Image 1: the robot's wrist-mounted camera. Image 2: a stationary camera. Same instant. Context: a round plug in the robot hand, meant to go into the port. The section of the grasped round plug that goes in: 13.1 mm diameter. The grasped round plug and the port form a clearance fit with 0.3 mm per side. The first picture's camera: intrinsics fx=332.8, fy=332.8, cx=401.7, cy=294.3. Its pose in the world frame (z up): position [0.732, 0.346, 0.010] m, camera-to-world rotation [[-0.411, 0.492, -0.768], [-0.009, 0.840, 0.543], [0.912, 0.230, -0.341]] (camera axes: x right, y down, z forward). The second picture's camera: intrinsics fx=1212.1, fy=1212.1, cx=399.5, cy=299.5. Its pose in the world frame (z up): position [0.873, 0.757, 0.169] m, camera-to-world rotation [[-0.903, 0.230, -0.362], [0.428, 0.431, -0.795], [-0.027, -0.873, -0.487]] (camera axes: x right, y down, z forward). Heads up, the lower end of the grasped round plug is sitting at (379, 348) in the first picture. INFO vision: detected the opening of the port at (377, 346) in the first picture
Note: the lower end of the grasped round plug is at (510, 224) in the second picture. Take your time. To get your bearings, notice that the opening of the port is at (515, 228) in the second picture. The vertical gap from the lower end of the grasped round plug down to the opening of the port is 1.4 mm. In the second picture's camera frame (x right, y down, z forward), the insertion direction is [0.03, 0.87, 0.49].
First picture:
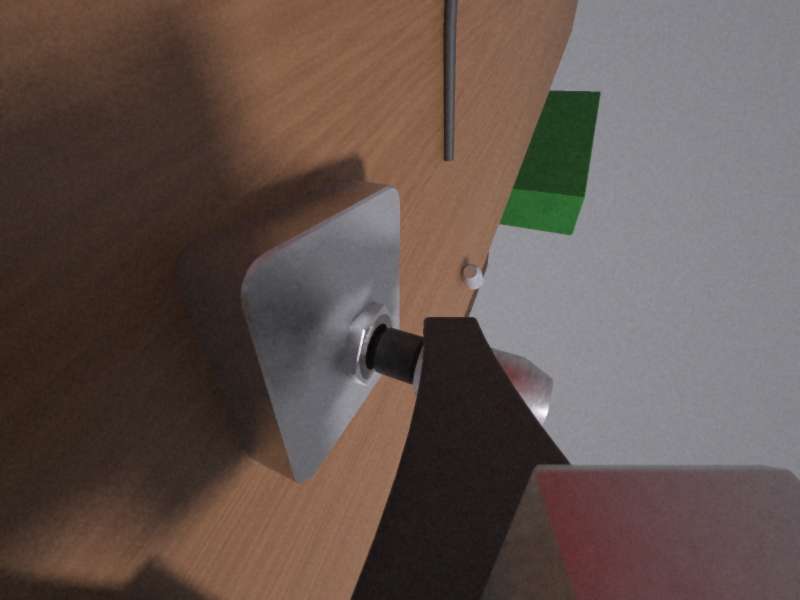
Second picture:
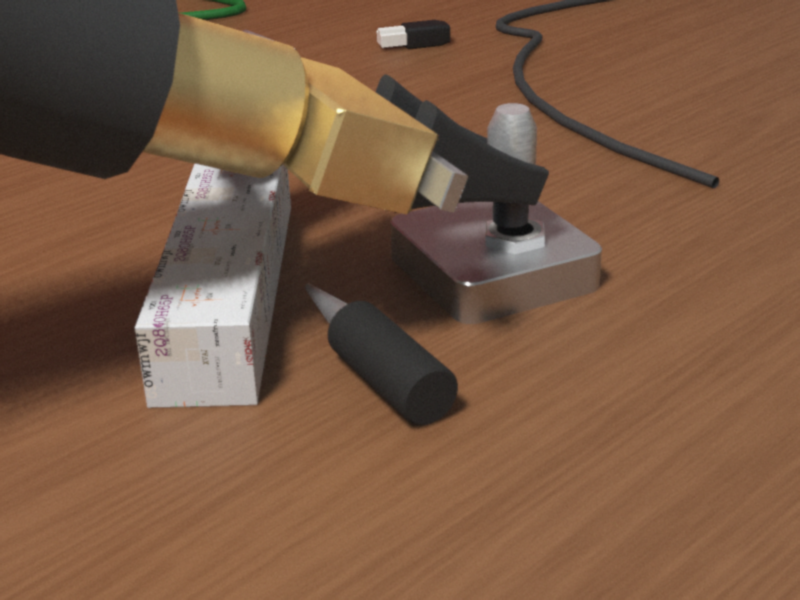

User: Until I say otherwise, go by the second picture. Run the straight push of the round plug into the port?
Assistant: No. Move the round plug 1.7 mm to the right. Then slide it straight in.
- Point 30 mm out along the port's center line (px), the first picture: (480, 379)
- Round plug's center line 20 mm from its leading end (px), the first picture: (446, 369)
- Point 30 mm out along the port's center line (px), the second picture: (516, 152)
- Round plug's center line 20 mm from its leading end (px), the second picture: (511, 174)
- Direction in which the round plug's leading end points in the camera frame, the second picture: [0.03, 0.87, 0.49]
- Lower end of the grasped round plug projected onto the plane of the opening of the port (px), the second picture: (510, 228)
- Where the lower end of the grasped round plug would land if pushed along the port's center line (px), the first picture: (374, 346)
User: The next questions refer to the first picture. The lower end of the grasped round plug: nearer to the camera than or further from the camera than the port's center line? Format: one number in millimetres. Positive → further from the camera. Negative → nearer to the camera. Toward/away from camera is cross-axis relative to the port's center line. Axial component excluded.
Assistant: -1.7
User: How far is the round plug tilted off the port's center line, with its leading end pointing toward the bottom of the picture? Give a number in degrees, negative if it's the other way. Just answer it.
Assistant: 0.0
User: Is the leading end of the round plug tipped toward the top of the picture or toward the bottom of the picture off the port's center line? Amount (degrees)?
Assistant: 0.0 degrees
